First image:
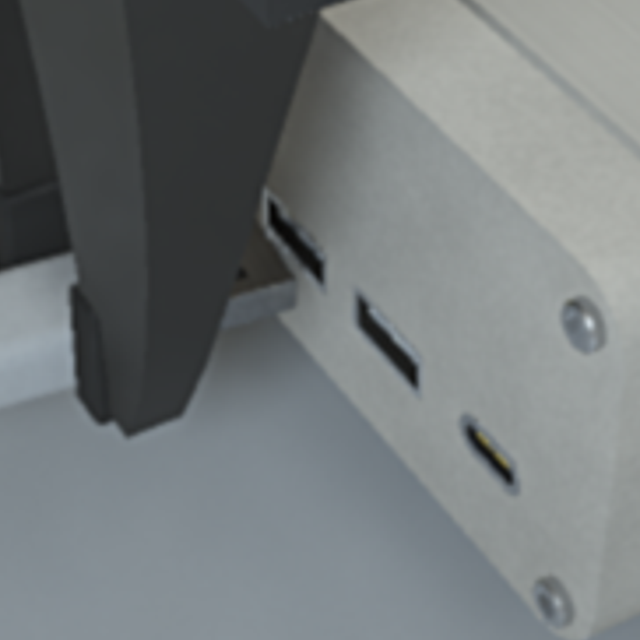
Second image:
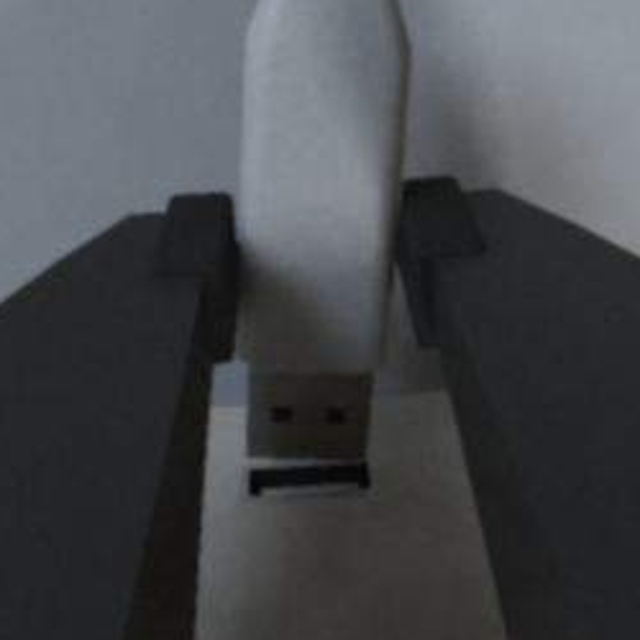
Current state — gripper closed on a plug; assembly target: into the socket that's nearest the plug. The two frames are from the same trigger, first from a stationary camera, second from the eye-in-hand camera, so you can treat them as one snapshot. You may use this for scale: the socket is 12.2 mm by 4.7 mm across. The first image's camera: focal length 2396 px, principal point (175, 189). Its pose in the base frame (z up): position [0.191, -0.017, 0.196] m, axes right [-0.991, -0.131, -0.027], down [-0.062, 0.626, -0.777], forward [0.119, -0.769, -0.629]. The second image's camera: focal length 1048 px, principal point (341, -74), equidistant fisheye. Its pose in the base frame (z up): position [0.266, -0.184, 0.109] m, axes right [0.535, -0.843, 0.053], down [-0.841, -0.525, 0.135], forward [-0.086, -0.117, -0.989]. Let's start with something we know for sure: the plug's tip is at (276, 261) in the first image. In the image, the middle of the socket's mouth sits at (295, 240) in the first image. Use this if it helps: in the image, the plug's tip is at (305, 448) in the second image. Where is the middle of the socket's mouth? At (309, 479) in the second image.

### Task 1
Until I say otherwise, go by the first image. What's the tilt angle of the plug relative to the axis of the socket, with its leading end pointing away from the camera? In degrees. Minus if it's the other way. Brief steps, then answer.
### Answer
If it were straight, the plug would be seen about 68° from end-on
It's seen about 73° from end-on
Its rear end leans 73 - 68 = 5° further from the camera, so its leading end points nearer to the camera
Answer: -5
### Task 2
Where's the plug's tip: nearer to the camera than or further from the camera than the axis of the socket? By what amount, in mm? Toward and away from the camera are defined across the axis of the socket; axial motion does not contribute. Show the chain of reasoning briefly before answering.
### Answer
The first image: leading end at (276, 261), socket at (295, 240)
The second image: leading end at (305, 448), socket at (309, 479)
Let g be the gap along the axis, d the offset away from the first image's camera, and s the offset downward in the first image
s ≈ 1.5 mm
In the first image it looks 2.9 mm out along the axis: 0.92 g + 0.39 d = 2.9
In the second image it looks -0.1 mm across the axis (right is positive): 0.73 d - 0.68 s = -0.1
Solving: g = 2.6 mm, d = 1.3 mm
Answer: further, 1.3 mm
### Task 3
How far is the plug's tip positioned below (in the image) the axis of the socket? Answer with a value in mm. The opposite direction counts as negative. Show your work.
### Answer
Leading end at (276, 261), socket at (295, 240)
Gap along the axis ≈ 2.6 mm
Pushed straight in, it lands at (295, 254)
Its miss has a component of 13.4 px toward the bottom of the picture
Scale that way ≈ 8.89 px/mm
Offset = 13.4 / 8.89 = 1.5 mm
Answer: 1.5
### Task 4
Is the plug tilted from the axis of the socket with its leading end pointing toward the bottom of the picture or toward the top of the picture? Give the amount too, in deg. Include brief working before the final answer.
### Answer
Leading end at (276, 261)
30 mm back along its center line: (23, 333)
If it were straight, that would be at (35, 352)
The difference has a component of 22.7 px toward the top of the picture
At about 9.22 px/mm, that's 22.7 / 9.22 = 2.5 mm
Its rear end leans asin(2.5 / 30) = 5° that way, so its leading end points toward the bottom of the picture
Answer: down, 5 degrees
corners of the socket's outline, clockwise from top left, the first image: (267, 194), (323, 254), (323, 287), (268, 226)
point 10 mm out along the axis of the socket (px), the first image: (217, 269)
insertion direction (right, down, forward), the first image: [0.88, -0.32, 0.35]
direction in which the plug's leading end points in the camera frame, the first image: [0.93, -0.25, 0.27]
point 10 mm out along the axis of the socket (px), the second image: (301, 400)
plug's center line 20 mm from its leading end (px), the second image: (315, 277)
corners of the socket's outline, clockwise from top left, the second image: (248, 469), (368, 461), (371, 488), (247, 496)
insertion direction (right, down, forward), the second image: [0.06, 0.99, 0.14]
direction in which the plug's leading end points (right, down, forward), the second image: [-0.06, 0.99, 0.13]
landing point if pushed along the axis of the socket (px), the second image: (307, 467)
